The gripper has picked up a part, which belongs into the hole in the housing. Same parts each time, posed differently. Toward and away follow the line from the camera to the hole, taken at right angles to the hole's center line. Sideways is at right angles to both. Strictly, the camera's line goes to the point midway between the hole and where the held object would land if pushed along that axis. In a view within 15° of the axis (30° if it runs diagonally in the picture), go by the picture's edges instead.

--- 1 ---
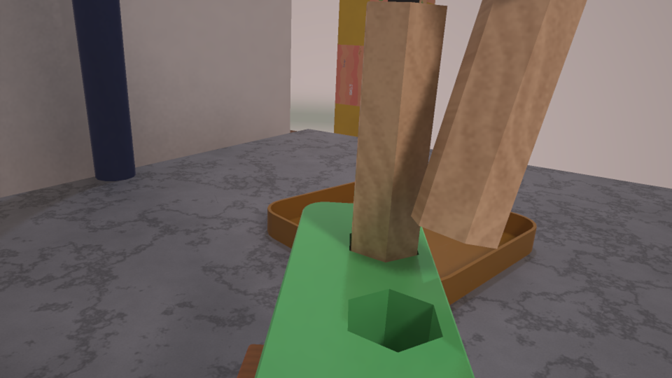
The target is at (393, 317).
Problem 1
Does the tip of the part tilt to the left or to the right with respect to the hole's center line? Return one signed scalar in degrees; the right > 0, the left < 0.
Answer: -11
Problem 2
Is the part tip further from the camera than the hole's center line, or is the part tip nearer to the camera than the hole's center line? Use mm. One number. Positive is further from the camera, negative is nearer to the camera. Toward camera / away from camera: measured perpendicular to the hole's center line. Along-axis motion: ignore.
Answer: 15.3
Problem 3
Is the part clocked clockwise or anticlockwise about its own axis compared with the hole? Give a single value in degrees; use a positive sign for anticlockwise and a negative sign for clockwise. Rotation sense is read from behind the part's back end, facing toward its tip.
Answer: 0
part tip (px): (452, 231)

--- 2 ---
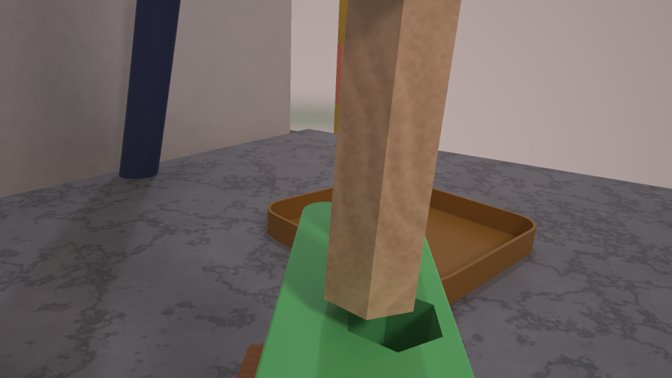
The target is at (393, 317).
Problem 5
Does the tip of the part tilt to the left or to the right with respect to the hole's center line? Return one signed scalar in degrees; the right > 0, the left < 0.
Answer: -2
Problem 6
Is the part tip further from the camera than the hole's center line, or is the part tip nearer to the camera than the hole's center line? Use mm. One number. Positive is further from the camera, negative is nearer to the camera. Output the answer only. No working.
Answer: 1.1
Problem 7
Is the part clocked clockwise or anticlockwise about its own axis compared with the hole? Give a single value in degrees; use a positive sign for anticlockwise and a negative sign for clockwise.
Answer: -6
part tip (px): (369, 291)

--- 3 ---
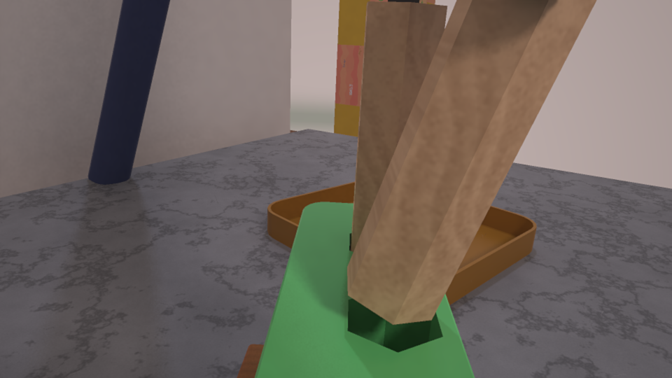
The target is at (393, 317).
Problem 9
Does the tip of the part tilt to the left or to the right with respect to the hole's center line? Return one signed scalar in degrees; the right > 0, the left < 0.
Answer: -16
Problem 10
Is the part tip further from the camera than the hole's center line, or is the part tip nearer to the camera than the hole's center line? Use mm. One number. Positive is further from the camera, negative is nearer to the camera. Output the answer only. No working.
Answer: 1.2
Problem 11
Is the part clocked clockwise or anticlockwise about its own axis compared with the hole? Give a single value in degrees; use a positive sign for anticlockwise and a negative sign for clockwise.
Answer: 2
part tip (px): (387, 292)

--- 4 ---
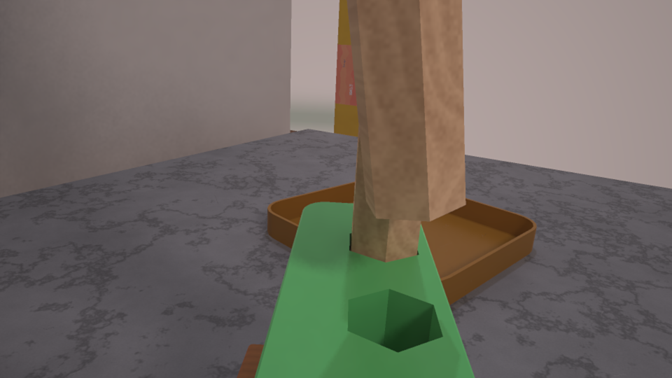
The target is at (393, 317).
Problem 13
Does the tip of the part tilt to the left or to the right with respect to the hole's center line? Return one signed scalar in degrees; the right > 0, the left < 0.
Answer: 9
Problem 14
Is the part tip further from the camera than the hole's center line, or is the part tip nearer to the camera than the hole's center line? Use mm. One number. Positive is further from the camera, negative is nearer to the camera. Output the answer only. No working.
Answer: 5.9
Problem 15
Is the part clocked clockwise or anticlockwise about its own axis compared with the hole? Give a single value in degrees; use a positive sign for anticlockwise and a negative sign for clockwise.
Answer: 9
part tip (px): (413, 202)

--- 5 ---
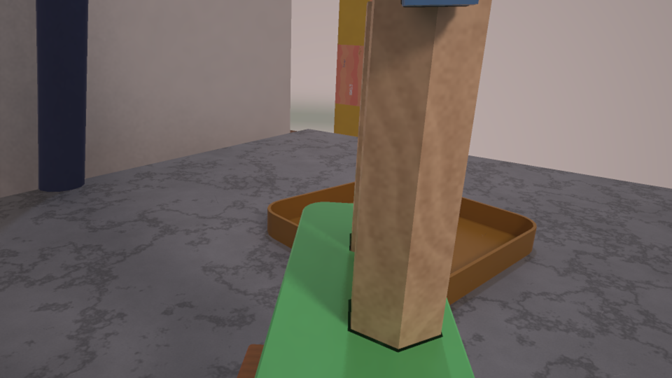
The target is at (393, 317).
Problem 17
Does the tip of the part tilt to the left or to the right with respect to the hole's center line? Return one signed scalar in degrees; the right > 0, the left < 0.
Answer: 0
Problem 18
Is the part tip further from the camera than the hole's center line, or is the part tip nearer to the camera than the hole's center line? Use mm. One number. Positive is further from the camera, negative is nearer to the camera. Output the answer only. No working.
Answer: 0.1
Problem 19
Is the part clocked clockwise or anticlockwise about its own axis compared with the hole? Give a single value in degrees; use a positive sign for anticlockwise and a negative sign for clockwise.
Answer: 0
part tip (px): (393, 316)

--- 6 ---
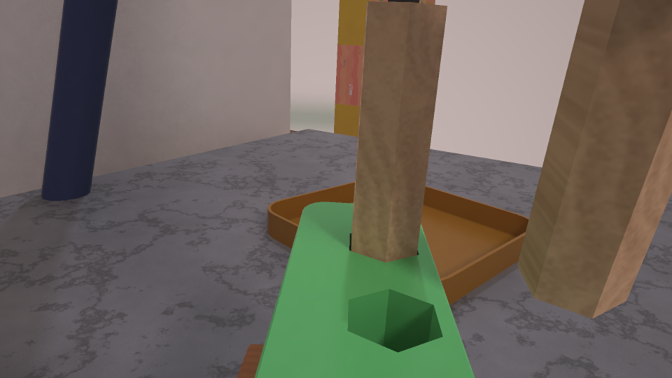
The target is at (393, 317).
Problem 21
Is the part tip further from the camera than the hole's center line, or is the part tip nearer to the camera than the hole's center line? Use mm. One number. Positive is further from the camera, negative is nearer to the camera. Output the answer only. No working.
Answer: 13.7
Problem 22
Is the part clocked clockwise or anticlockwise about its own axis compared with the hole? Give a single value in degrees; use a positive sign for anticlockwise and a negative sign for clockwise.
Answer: 0
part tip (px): (568, 282)

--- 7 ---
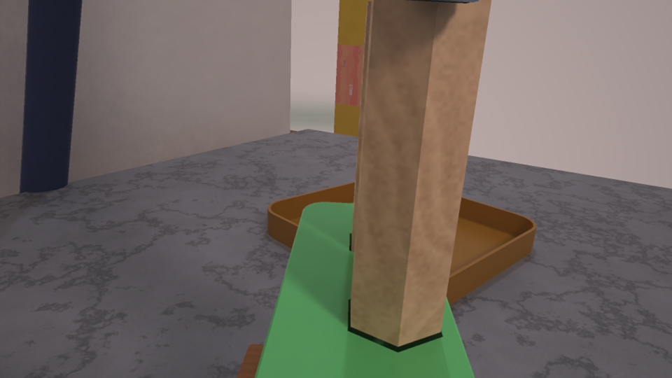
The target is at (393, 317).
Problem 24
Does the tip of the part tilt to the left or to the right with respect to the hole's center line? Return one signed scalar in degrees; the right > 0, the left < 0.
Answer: 0
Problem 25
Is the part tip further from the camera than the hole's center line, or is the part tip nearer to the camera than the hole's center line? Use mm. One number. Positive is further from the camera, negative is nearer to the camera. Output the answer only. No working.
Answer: 0.0
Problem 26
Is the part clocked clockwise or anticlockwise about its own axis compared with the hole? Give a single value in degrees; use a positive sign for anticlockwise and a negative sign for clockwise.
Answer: 0
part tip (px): (393, 313)
